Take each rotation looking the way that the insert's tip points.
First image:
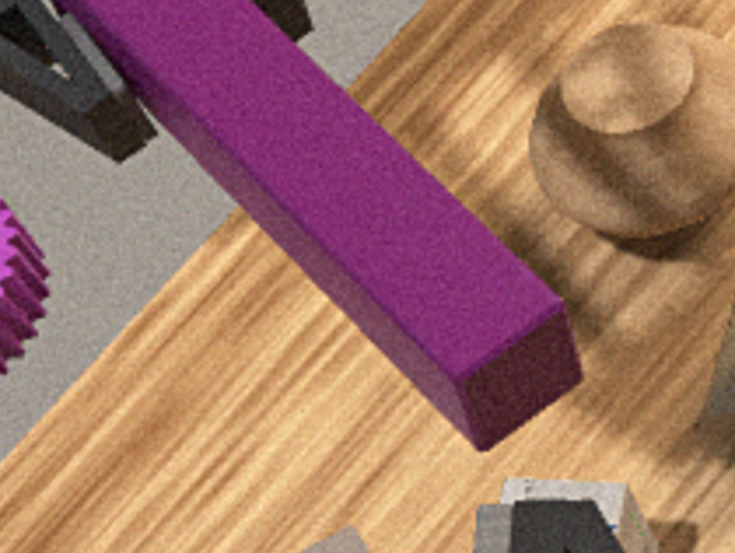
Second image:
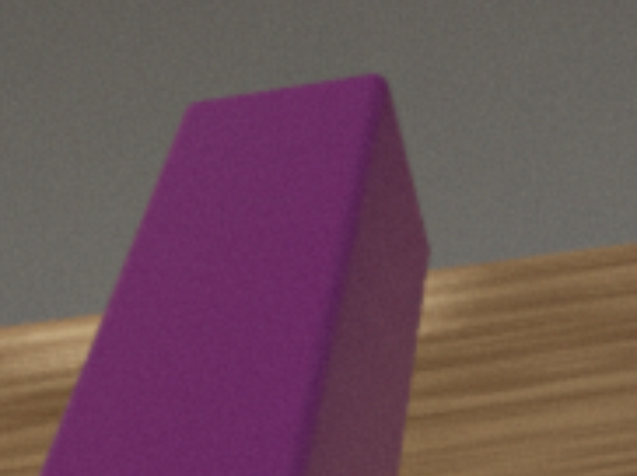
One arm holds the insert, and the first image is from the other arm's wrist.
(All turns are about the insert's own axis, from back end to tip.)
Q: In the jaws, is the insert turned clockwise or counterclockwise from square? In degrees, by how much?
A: 7 degrees counterclockwise
